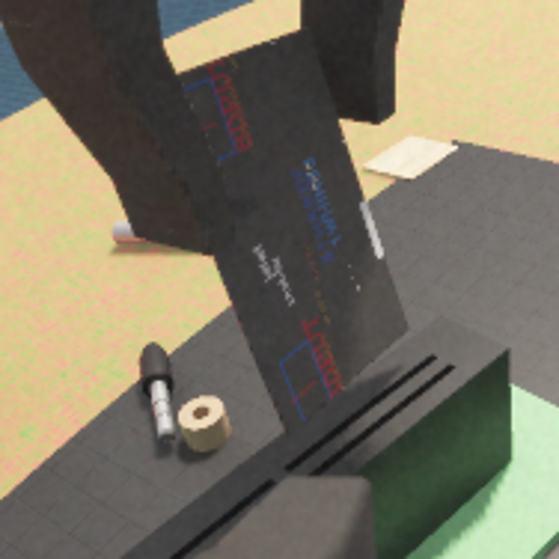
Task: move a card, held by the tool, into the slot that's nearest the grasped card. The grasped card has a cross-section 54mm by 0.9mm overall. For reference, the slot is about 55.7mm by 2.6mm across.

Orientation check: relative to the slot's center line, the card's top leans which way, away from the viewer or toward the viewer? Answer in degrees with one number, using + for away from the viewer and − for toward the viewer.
17
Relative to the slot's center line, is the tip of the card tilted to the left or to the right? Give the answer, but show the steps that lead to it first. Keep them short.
Tip at (353, 378)
50 mm back along its center line: (284, 195)
If it were straight, that would be at (322, 206)
The difference has a component of 37.5 px to the left
At about 4.39 px/mm, that's 37.5 / 4.39 = 8.5 mm
Its top leans asin(8.5 / 50) = 10° that way, so its tip points to the right
=> Right
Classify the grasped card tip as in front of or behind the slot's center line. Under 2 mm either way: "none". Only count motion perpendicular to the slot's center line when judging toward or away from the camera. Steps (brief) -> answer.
Tip at (353, 378), slot at (364, 409)
Gap along the axis ≈ 11.8 mm
Pushed straight in, it lands at (359, 413)
Its miss has a component of 2.5 px toward the viewer
Scale that way ≈ 2.52 px/mm
Offset = 2.5 / 2.52 = 1.0 mm
=> none
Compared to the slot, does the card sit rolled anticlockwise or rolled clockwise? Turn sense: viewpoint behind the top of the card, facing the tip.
Anticlockwise
